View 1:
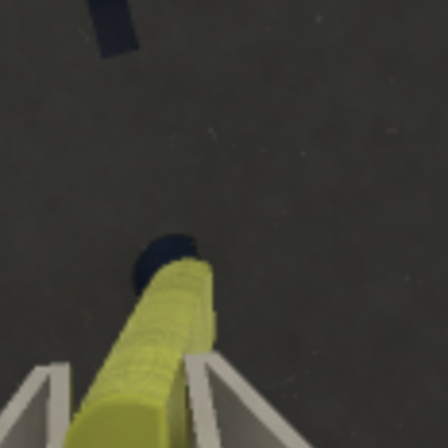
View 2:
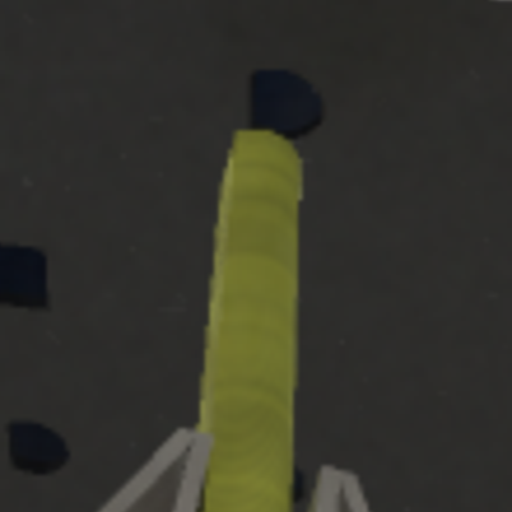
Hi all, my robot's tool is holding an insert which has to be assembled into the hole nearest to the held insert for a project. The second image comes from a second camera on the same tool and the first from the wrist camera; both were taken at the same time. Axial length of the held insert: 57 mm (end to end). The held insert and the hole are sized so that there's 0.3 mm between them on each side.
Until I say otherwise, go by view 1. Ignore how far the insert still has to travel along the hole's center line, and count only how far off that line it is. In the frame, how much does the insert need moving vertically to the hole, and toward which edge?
1.1 mm, toward the top edge
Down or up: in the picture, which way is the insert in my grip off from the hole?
down
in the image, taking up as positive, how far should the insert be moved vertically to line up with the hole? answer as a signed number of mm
+1.1 mm
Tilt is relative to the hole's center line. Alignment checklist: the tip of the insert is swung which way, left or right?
right
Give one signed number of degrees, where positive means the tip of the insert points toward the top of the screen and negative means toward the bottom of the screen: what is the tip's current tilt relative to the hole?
2
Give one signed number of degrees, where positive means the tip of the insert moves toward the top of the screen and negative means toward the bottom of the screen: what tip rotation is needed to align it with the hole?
-2
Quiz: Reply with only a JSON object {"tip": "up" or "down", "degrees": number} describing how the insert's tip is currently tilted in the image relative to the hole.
{"tip": "up", "degrees": 2}
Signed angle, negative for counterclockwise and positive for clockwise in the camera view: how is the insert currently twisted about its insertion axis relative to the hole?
11°
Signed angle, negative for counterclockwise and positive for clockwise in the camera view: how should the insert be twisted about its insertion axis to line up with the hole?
-11°
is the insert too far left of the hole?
no
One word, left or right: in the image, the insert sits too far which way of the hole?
right
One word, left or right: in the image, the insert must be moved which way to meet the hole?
left
